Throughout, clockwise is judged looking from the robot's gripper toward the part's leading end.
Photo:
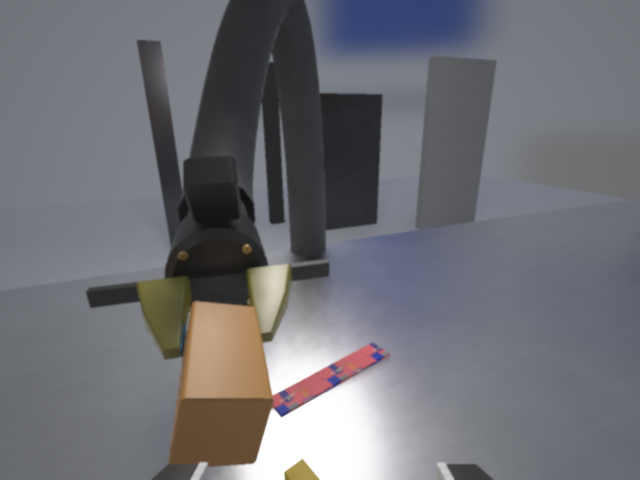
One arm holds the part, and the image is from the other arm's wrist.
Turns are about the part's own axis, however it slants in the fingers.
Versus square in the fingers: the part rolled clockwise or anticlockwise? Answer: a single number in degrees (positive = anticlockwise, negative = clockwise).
16.0
